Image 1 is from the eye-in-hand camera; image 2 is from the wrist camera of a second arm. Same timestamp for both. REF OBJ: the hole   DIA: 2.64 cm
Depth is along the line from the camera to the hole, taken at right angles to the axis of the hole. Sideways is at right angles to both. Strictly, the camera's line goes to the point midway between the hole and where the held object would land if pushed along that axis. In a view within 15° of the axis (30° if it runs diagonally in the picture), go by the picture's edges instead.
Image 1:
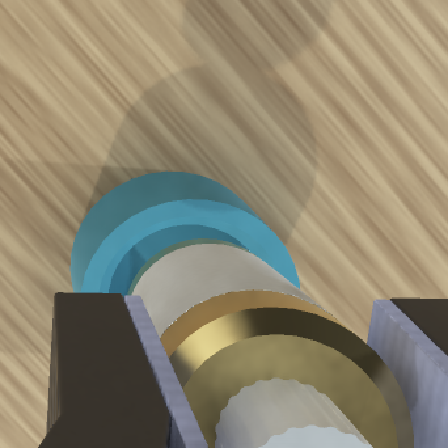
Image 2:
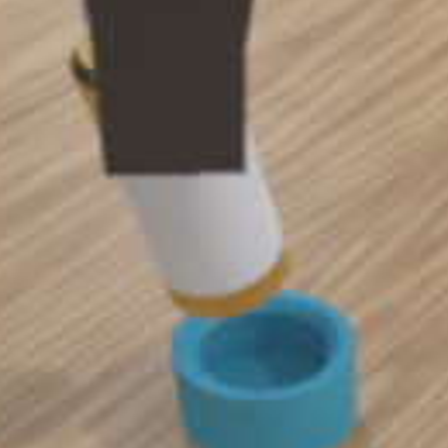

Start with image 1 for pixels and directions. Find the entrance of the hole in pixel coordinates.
(189, 304)
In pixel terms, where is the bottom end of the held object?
(204, 316)
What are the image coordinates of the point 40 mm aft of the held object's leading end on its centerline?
(259, 406)
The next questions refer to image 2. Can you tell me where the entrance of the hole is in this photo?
(263, 342)
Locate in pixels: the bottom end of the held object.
(230, 281)
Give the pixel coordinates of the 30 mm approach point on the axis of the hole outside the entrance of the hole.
(250, 204)
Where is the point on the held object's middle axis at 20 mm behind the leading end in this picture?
(198, 194)
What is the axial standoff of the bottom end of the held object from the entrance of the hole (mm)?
16 mm
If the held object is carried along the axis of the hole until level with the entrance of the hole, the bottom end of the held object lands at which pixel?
(238, 351)
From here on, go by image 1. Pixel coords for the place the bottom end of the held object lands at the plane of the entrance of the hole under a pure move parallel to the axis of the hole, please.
(180, 274)
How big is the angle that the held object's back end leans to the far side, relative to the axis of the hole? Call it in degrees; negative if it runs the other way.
-13.5
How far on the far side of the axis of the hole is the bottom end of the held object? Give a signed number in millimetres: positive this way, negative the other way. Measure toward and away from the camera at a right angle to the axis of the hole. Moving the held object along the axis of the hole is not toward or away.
-5
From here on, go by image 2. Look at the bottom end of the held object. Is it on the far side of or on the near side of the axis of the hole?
near side
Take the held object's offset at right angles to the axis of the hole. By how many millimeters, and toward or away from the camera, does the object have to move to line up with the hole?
2 mm away from the camera.
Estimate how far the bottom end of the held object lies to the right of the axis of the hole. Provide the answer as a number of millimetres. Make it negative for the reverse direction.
-5
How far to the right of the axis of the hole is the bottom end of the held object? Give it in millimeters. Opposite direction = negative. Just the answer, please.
-5
